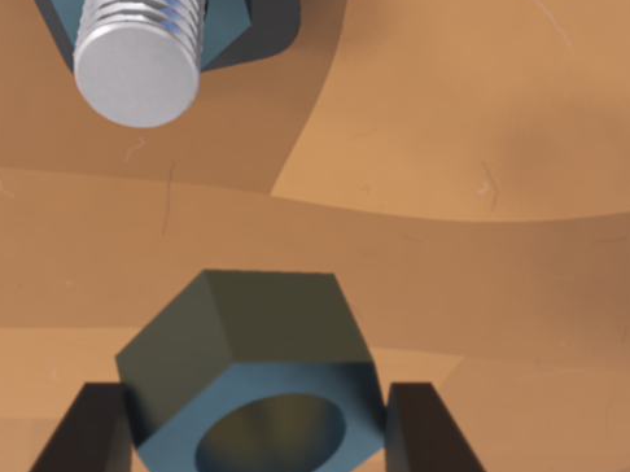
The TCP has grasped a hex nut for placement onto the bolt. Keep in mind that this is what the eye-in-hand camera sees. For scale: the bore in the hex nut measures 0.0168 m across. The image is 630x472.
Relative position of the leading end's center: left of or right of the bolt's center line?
Right

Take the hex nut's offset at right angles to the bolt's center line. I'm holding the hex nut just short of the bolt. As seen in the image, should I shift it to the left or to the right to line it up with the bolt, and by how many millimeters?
To the left, 14.7 mm

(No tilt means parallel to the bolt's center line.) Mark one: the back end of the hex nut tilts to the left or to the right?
right

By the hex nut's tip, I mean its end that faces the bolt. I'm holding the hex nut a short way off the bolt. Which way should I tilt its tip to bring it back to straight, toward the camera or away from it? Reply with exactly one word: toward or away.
toward

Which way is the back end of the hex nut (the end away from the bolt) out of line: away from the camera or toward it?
Toward it

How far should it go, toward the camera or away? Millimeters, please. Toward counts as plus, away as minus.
+11.1 mm

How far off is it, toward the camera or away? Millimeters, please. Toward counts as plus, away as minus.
-11.1 mm
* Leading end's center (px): (240,353)
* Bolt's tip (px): (136,79)
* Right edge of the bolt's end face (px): (194,85)
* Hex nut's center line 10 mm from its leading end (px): (262,419)
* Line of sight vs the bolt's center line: 37°
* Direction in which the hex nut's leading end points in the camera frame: [-0.26, -0.75, 0.61]
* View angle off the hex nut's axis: 49°
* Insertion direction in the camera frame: [0.00, -0.82, 0.57]
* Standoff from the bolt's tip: 33.2 mm
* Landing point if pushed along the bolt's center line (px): (244,160)
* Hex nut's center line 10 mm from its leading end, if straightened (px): (239,426)
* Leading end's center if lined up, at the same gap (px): (110,278)
